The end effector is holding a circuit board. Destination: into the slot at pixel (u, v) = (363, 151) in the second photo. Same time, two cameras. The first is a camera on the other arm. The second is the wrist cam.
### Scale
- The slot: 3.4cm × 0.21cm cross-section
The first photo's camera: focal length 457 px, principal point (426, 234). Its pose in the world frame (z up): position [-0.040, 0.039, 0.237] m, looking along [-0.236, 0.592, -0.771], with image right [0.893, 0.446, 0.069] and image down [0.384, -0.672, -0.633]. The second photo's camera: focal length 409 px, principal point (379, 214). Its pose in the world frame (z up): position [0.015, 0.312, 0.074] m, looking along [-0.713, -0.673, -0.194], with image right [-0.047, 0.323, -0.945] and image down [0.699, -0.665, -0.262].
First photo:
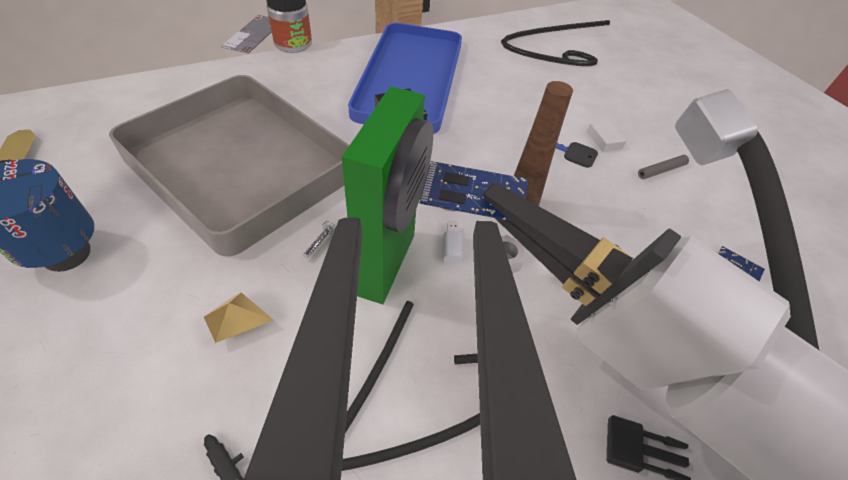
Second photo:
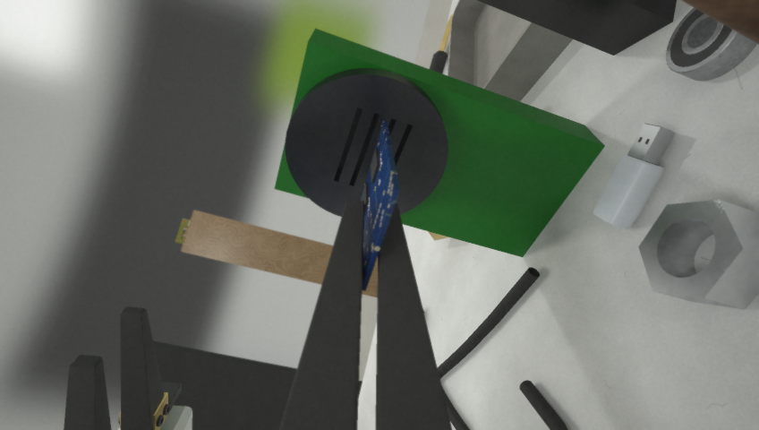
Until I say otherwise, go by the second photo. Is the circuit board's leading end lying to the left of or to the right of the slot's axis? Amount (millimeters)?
Right, 4 mm
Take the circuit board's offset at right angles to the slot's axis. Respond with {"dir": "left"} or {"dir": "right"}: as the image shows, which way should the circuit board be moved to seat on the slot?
{"dir": "left"}
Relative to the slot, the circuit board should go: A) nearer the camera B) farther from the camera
A
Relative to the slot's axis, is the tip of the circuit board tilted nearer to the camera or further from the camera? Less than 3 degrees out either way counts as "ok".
Further
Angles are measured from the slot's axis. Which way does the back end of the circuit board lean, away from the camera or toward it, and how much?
Toward the camera, 7 degrees.
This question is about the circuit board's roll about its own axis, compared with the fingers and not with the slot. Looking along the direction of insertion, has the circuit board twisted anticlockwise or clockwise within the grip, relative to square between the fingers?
clockwise
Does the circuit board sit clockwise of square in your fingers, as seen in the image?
Yes
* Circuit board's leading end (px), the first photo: (425, 181)
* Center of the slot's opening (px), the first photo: (416, 174)
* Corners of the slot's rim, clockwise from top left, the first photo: (426, 154), (425, 157), (407, 195), (407, 192)
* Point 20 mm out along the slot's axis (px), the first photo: (450, 183)
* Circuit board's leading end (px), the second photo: (373, 160)
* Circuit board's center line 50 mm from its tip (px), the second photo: (377, 227)
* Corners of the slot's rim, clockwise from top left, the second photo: (374, 112), (379, 114), (353, 186), (349, 185)
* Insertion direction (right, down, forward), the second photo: [0.00, -0.59, 0.81]
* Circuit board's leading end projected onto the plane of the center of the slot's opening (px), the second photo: (373, 154)
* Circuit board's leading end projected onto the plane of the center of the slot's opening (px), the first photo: (416, 179)
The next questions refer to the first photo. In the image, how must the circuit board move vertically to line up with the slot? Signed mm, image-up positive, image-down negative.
+3 mm
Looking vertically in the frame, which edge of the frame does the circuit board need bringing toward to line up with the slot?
The top edge
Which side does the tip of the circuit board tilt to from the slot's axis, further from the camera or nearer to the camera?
Nearer
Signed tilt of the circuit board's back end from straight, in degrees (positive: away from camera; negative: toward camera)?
+5°
